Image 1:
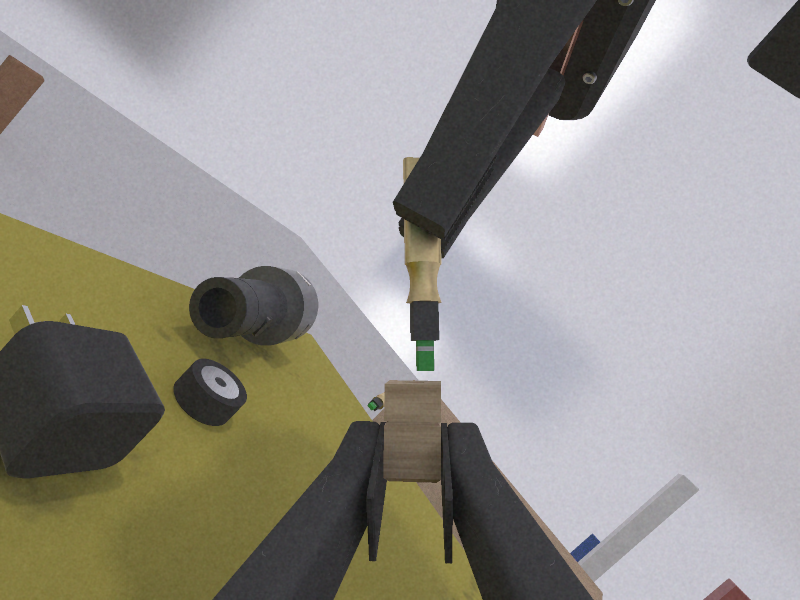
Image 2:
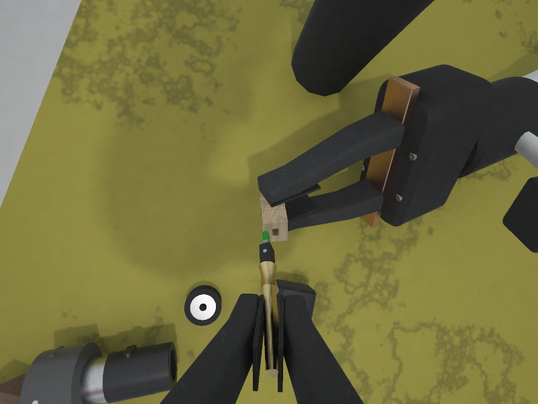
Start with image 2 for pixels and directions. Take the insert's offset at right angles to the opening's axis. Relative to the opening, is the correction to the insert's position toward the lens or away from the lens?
Away from the lens

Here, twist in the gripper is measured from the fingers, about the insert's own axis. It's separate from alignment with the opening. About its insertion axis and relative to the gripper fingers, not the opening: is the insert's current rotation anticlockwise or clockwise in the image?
anticlockwise

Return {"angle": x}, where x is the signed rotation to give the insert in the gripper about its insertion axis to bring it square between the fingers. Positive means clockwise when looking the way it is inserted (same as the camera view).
{"angle": 15}

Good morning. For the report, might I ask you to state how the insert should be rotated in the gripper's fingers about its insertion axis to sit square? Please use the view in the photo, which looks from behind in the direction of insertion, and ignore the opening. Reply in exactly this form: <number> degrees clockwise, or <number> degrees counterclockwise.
15 degrees clockwise

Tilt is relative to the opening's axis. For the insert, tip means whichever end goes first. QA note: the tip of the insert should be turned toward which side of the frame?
Left

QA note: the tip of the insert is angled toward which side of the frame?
Right

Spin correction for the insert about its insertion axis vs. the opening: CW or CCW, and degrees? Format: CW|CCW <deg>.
CW 15

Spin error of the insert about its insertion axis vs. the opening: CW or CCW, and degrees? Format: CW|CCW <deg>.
CCW 15

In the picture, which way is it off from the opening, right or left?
left

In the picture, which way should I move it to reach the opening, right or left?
right
